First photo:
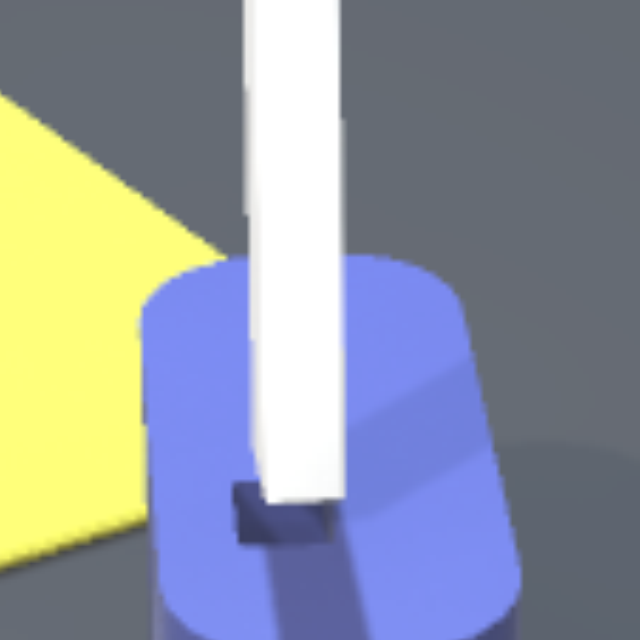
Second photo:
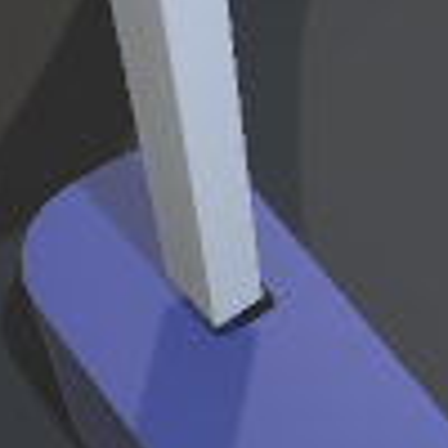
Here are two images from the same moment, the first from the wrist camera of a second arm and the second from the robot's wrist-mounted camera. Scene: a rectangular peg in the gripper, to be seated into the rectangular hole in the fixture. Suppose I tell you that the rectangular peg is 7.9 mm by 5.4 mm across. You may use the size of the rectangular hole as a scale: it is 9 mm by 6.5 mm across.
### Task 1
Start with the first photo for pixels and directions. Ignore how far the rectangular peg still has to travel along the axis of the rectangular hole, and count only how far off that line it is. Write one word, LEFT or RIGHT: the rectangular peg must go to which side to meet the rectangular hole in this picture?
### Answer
LEFT
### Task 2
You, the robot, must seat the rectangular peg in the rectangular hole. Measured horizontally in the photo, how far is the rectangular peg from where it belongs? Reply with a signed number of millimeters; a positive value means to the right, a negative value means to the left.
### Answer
+1.2 mm
